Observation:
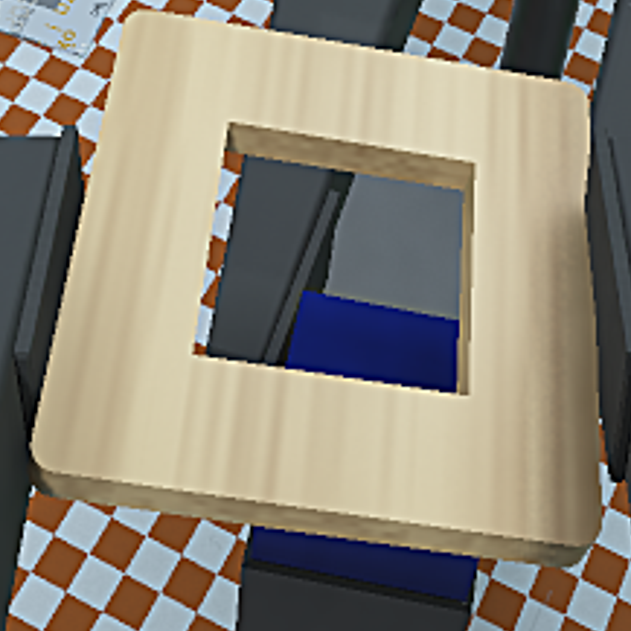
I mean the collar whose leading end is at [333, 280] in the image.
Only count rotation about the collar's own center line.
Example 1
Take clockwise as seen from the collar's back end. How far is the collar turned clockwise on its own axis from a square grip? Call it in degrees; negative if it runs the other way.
4
